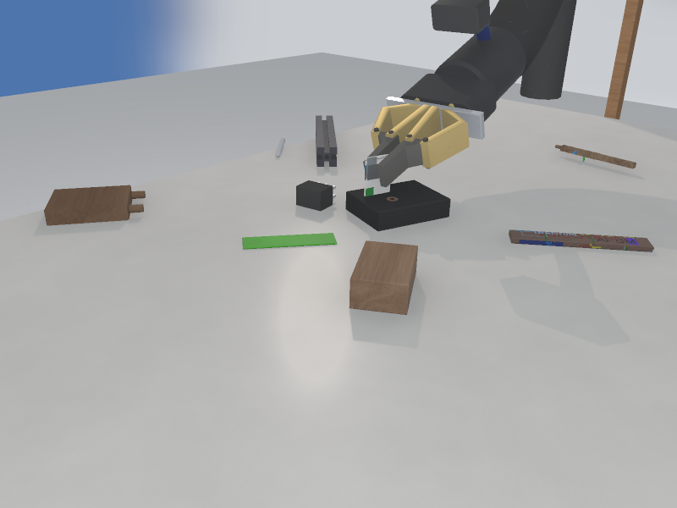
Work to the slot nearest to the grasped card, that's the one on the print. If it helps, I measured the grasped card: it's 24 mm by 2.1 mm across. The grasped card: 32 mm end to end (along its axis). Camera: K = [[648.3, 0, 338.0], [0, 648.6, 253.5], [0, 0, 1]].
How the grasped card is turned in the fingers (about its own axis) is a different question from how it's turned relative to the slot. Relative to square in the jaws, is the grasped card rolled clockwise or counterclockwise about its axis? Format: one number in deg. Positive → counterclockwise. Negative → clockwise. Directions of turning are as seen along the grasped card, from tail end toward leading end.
-21
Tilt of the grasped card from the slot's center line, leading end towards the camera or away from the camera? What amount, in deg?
0°
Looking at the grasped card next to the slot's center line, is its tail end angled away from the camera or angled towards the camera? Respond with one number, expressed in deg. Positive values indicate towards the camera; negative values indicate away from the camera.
0
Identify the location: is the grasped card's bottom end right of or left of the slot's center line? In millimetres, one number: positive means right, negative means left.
-4.2
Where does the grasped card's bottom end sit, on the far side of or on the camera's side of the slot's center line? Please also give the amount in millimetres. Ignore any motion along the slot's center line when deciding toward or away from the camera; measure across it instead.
Can't tell exactly from this view: somewhere between 10.0 mm to the camera's side and 0.0 mm. I'd look again from closer, or from another side.
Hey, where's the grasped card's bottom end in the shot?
(377, 193)
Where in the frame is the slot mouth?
(382, 192)
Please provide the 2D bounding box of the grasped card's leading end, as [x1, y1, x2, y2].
[363, 191, 389, 196]
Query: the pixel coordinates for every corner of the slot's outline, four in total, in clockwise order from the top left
(368, 194), (393, 190), (395, 191), (370, 195)
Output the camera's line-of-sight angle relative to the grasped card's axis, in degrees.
70°
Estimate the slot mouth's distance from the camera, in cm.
53.5 cm
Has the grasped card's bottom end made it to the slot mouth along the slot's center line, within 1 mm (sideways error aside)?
Yes
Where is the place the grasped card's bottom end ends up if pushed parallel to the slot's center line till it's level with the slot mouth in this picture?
(377, 194)
